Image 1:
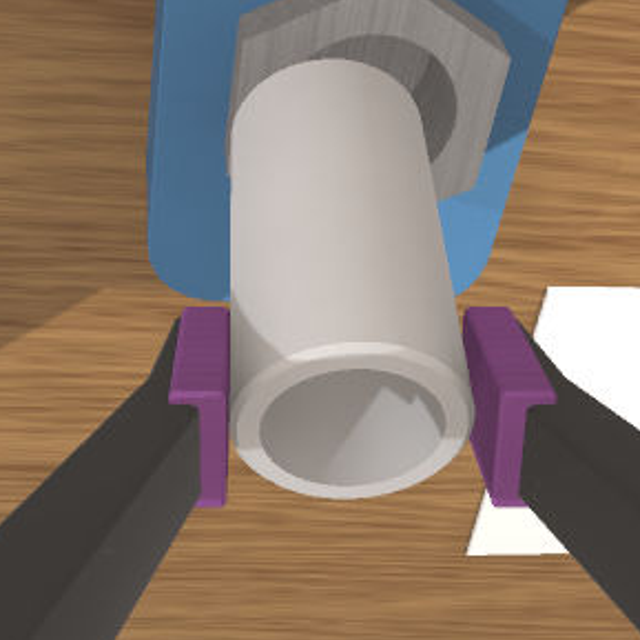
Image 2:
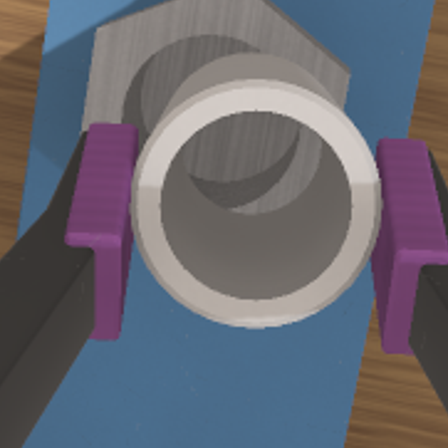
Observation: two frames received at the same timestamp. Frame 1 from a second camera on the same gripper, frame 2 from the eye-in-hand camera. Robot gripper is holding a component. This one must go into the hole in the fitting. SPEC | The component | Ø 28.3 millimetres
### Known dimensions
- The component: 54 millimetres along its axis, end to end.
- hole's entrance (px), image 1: (365, 118)
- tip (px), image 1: (326, 140)
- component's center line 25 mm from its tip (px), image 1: (336, 256)
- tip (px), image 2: (251, 145)
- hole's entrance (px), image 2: (210, 124)
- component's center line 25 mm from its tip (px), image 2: (253, 168)
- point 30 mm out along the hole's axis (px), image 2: (189, 164)
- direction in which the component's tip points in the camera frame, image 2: [-0.01, -0.13, 0.99]
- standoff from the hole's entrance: 8 mm
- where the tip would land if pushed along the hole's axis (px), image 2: (254, 135)
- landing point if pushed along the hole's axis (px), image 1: (320, 113)
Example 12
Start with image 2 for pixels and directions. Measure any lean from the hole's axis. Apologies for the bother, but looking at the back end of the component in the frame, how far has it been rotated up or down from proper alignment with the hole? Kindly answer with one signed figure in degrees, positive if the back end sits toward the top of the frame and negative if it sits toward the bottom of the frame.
+4°
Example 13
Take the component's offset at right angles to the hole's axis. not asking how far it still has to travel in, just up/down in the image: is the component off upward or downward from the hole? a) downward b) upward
a
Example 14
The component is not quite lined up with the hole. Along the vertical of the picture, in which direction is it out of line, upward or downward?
Downward
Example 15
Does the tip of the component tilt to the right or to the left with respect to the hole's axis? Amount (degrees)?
4° left
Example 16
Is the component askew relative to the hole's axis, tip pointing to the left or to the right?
left
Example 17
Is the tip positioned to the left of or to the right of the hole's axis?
right
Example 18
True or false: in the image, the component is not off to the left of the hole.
True
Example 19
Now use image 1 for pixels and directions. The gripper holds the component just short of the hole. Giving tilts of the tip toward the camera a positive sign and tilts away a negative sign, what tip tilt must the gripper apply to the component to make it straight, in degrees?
-3°
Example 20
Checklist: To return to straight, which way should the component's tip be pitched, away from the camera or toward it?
The tip should be pitched 3° away from the camera.
